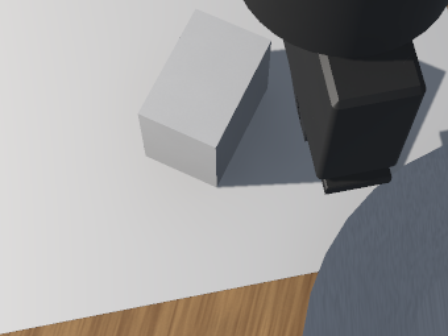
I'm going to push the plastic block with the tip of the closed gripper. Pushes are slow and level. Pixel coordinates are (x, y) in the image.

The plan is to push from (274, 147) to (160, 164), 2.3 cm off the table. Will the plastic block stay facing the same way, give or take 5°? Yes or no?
No
